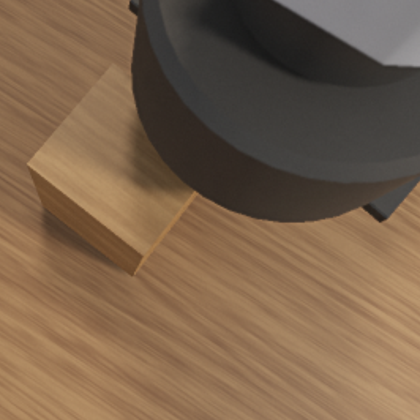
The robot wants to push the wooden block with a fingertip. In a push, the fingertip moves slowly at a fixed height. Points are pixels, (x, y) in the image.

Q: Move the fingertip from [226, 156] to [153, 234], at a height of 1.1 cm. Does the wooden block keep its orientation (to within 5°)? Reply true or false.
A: false
